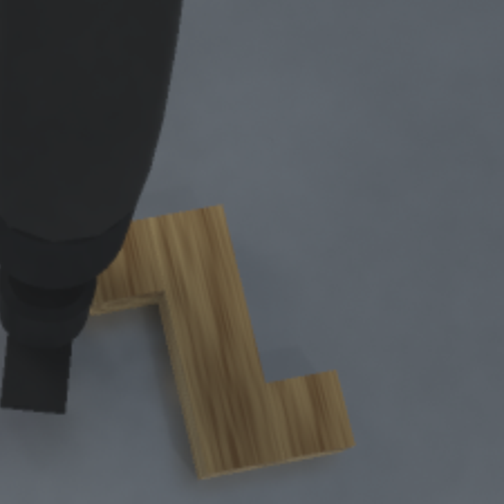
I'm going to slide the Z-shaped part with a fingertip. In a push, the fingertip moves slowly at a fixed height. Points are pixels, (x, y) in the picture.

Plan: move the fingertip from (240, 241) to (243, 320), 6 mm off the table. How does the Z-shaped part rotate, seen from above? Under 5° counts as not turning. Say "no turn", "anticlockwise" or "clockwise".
no turn
